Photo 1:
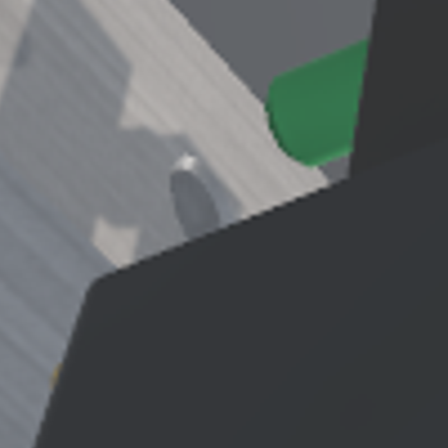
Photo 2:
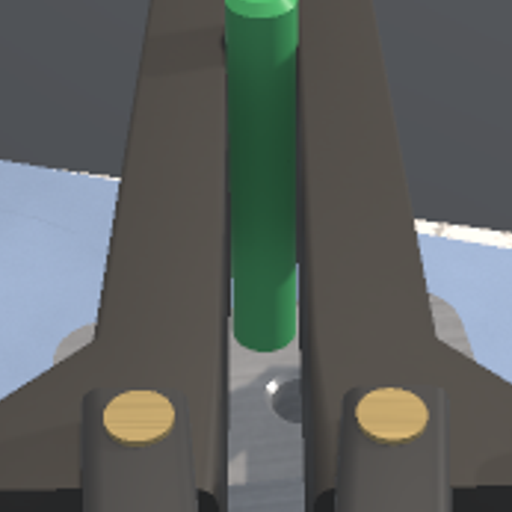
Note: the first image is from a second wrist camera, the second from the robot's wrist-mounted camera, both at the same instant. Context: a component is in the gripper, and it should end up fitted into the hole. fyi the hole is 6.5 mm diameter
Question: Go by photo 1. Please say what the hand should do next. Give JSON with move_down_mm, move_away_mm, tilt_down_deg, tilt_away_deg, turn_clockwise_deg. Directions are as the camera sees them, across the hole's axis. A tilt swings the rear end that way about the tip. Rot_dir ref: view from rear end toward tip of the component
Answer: {"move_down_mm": 3.2, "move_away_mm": 2.2, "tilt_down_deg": 0, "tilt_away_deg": 0, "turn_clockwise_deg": 0}
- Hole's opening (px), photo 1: (204, 212)
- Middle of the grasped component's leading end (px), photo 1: (283, 125)
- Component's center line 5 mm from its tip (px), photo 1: (352, 97)
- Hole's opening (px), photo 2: (302, 396)
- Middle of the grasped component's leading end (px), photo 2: (264, 336)
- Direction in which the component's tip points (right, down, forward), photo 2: [0.02, 0.80, 0.60]
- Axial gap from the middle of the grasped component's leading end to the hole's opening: 8.3 mm
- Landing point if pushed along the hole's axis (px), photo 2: (265, 396)
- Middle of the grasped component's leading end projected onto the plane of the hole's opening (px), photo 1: (171, 171)
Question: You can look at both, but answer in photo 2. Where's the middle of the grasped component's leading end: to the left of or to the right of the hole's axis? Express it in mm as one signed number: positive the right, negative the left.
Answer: -3.9
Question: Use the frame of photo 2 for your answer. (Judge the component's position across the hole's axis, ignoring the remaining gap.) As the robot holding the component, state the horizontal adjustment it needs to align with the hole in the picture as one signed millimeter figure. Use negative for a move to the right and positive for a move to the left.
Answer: -3.9 mm
